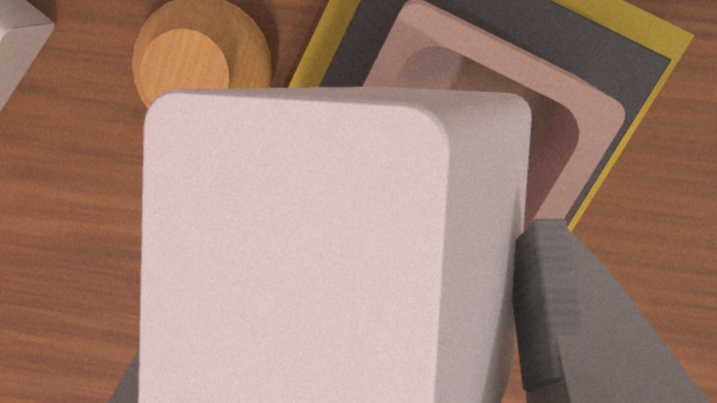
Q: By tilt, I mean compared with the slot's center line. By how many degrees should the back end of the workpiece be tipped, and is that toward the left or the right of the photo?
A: 14°, toward the right.
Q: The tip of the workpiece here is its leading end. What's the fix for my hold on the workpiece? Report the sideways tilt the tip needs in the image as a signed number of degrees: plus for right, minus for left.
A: -14°
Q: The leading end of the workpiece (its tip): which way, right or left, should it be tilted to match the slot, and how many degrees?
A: Left, 14°
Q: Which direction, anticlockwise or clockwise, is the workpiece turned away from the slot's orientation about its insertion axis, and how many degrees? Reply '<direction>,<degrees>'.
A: anticlockwise,25
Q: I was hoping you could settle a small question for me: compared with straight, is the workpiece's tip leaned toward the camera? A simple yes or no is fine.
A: No
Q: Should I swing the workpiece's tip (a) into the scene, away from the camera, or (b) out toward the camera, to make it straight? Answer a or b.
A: b
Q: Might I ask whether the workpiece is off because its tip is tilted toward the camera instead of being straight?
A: No
